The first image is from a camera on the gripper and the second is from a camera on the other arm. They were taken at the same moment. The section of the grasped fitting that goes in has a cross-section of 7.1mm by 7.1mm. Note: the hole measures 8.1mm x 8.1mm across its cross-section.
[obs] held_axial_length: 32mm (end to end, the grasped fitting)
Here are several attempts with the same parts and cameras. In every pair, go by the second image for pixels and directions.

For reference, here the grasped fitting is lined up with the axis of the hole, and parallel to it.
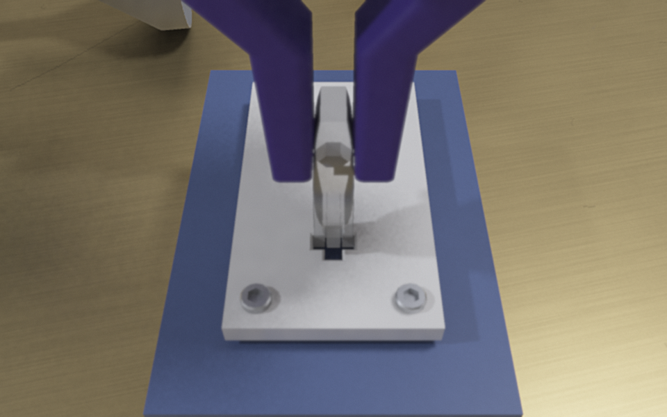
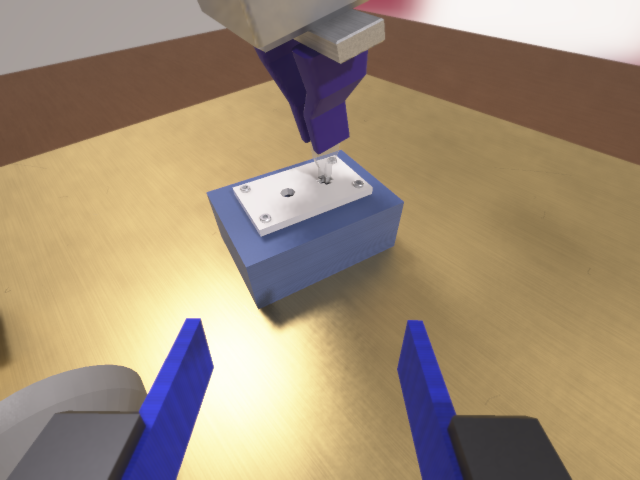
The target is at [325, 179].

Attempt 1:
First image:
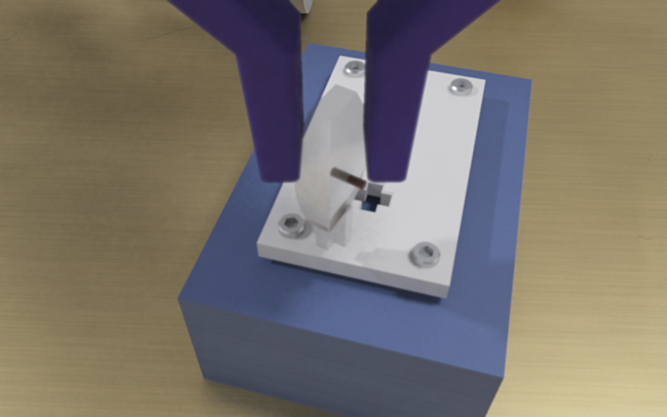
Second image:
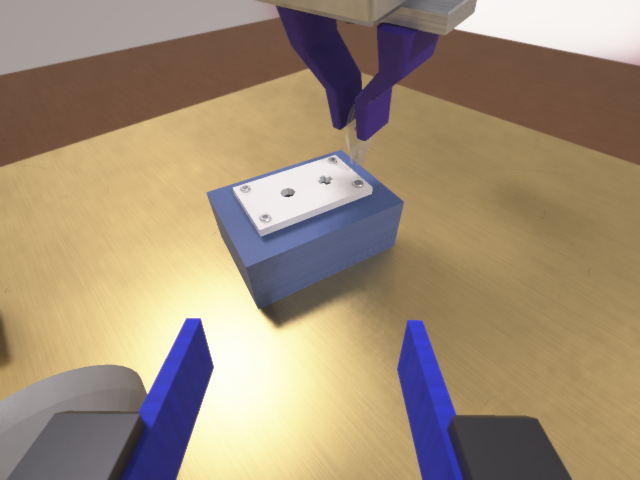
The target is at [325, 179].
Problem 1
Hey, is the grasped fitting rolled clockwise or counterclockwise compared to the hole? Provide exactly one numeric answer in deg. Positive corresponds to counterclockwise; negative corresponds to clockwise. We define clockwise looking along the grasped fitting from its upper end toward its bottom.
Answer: -16
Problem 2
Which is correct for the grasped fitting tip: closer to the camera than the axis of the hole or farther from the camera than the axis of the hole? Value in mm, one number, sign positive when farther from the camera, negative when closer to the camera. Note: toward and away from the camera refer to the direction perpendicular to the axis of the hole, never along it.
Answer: 6.7
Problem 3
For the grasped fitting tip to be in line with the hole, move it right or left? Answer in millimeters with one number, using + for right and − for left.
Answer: -17.3
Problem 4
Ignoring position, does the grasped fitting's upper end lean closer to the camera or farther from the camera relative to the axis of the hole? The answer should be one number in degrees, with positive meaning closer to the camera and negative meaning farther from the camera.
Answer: 0
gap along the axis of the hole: 6.9 mm
